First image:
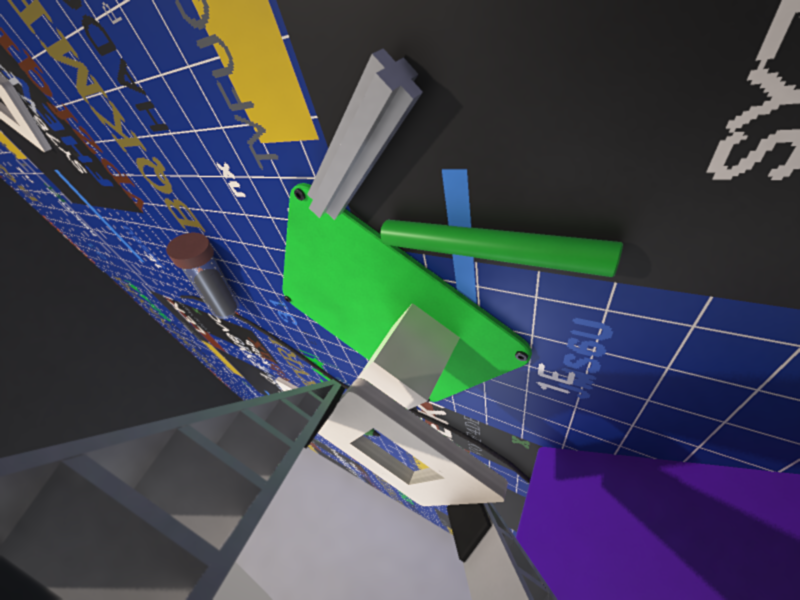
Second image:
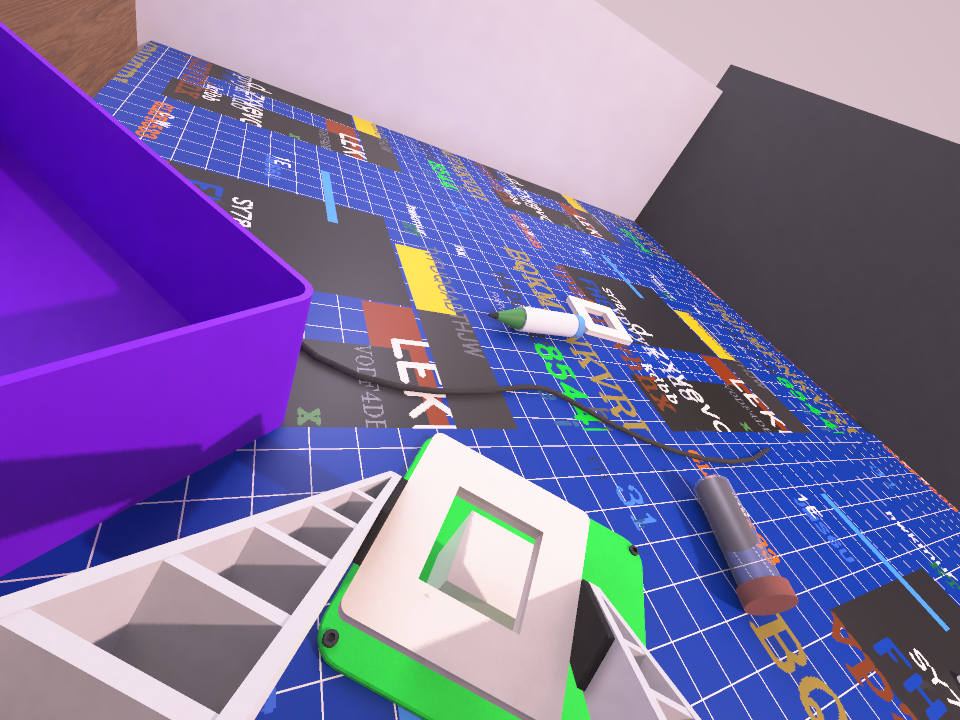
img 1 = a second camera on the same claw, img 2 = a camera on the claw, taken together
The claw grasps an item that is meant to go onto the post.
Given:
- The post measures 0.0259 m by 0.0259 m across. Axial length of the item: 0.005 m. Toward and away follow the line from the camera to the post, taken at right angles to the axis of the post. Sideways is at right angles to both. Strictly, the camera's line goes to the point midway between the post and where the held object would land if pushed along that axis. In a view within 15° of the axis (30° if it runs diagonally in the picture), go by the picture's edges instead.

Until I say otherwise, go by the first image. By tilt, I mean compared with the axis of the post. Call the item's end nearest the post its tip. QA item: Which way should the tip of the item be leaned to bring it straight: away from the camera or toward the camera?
The tip should be leaned 6° toward the camera.

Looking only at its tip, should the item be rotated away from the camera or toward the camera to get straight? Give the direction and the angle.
Toward the camera, 6°

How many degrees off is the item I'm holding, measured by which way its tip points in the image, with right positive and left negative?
-2°

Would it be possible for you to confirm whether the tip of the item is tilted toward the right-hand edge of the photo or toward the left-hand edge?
It is tilted toward the left-hand edge.

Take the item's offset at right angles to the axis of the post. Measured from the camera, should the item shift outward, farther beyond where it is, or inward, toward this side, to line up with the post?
Outward

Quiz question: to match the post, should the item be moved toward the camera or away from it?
Away from it

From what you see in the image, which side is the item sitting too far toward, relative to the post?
The right
